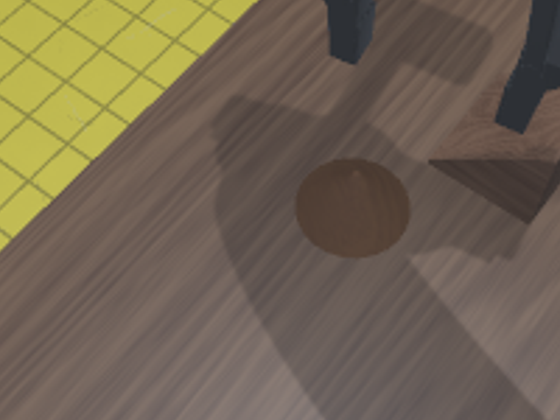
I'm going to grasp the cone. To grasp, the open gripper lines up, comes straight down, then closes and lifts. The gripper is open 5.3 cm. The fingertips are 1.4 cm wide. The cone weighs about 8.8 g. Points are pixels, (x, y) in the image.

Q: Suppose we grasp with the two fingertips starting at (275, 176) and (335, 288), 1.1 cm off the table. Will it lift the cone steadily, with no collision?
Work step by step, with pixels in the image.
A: Way in: clear.
Between the pads: nothing. They close 0.5 cm to the side of it.
Answer: No.
